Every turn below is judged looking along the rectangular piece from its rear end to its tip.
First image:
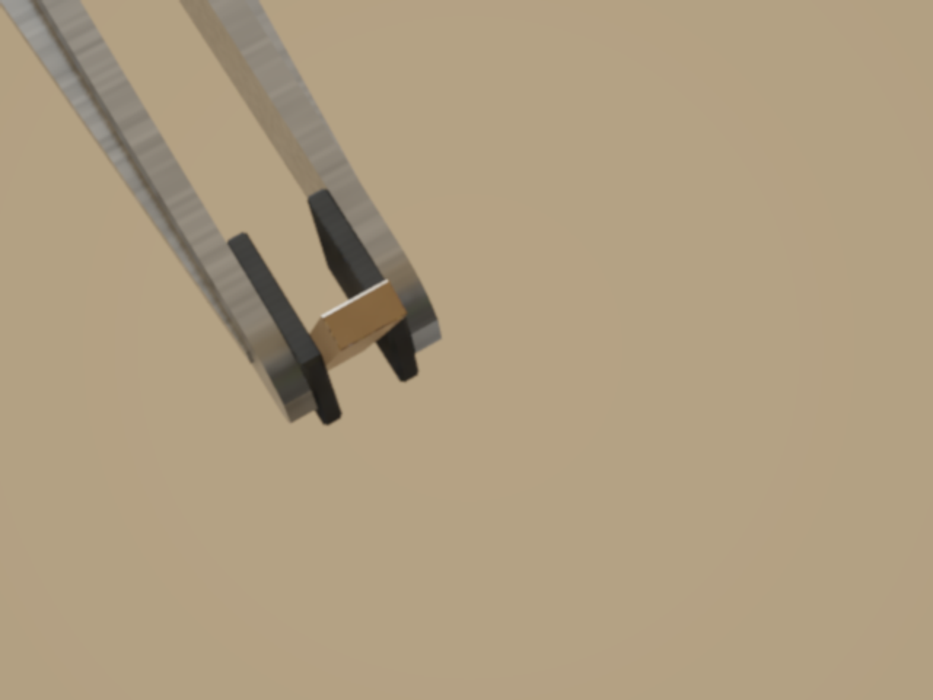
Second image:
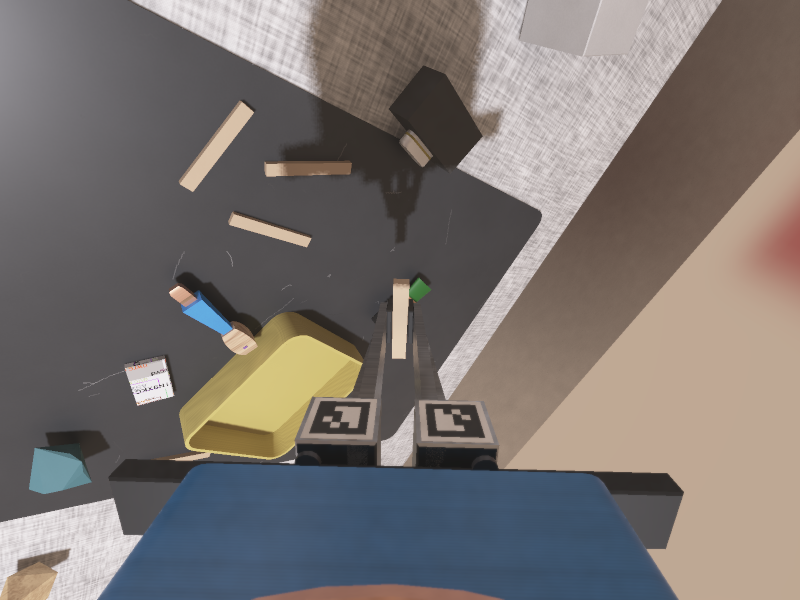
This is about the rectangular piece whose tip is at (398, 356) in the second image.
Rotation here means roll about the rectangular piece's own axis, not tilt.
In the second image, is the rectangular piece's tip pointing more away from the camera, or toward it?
away

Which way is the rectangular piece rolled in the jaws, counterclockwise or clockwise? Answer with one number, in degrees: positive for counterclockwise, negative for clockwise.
0.0

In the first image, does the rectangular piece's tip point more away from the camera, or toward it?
toward
